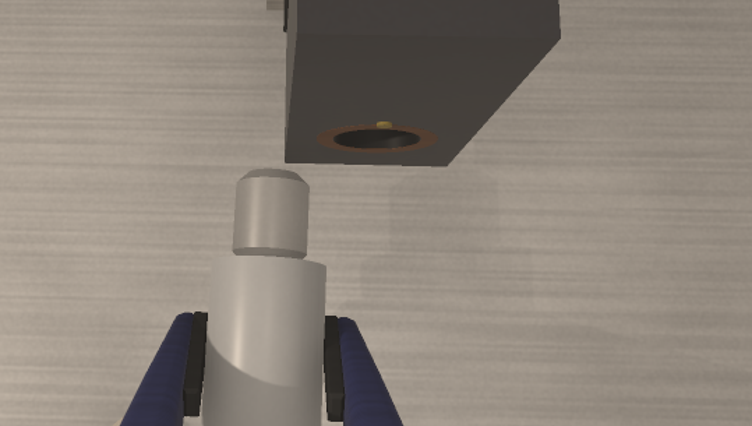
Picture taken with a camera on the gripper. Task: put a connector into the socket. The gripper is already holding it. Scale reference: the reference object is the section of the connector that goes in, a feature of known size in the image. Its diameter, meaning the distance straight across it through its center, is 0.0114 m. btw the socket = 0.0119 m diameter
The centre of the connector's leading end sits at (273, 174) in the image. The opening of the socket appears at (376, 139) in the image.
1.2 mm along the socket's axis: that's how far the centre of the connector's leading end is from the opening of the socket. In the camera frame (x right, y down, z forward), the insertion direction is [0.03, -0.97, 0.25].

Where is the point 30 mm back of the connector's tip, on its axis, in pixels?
(263, 373)
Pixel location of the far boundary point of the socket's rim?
(374, 149)
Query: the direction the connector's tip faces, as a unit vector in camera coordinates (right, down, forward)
[0.06, -0.96, 0.28]
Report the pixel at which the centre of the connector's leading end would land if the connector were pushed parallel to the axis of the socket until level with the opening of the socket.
(273, 166)
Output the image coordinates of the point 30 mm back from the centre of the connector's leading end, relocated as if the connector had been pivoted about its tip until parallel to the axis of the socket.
(269, 373)
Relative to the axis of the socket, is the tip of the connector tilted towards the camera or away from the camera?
Away
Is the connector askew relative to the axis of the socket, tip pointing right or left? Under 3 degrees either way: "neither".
neither
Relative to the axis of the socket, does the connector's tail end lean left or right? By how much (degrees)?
Left, 2 degrees
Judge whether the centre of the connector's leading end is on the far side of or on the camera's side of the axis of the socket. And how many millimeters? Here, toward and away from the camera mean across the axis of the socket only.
Far side, 19.3 mm
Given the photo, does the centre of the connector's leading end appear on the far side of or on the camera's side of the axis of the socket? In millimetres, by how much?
Far side, 19.3 mm
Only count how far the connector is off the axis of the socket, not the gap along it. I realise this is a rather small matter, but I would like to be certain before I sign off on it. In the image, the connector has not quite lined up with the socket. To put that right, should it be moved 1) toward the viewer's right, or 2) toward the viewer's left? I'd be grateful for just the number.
1
